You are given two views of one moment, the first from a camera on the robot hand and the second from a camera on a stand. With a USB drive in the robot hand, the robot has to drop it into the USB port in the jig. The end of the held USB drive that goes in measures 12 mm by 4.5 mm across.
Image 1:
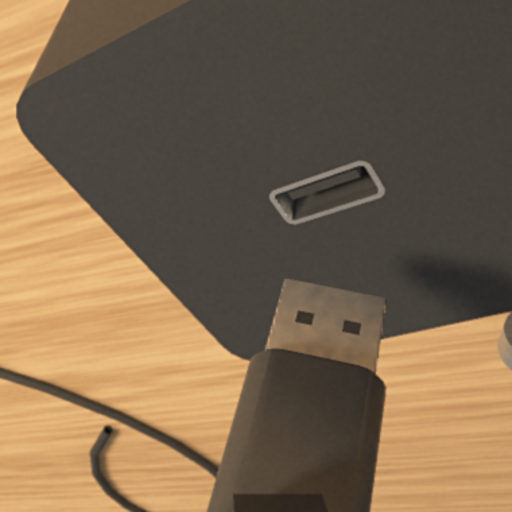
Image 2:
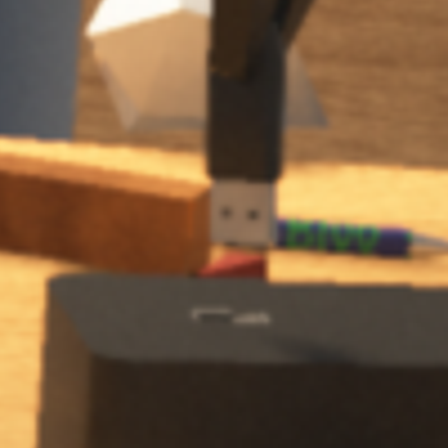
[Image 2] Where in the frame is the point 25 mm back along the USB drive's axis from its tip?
[245, 110]
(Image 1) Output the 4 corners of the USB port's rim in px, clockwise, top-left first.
[272, 195], [363, 163], [381, 192], [291, 221]
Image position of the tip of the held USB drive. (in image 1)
[333, 299]
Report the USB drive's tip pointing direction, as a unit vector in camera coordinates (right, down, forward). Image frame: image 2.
[-0.04, 0.98, 0.18]
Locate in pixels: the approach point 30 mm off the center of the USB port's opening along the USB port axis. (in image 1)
[305, 390]
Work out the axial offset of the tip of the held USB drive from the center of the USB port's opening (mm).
15 mm
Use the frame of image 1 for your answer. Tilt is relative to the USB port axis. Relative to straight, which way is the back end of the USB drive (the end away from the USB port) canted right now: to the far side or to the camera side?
Camera side
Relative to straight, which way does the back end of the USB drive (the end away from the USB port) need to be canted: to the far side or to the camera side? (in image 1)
Far side
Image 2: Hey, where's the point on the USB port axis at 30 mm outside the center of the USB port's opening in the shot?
[243, 163]
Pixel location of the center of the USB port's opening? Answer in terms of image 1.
[325, 194]
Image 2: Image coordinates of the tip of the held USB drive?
[243, 243]
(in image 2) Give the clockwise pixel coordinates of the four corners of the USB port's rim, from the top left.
[194, 312], [260, 314], [266, 321], [200, 319]
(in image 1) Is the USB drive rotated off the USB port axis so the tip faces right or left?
right
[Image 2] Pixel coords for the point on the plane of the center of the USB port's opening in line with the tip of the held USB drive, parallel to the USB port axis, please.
[237, 321]
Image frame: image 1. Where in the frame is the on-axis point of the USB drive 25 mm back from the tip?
[294, 482]
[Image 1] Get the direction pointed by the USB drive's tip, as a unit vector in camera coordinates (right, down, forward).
[0.27, -0.72, 0.65]
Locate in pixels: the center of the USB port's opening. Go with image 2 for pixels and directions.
[230, 317]
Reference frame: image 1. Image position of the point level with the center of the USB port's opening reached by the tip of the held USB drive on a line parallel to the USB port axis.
[340, 209]
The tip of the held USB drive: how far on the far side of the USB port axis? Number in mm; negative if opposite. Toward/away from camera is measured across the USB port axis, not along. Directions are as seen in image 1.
2
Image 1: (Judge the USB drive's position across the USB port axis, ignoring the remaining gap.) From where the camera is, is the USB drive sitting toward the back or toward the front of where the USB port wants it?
back
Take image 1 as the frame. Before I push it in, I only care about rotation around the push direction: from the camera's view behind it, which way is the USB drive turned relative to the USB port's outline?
Clockwise
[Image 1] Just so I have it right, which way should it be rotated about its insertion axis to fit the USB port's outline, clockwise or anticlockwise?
Anticlockwise
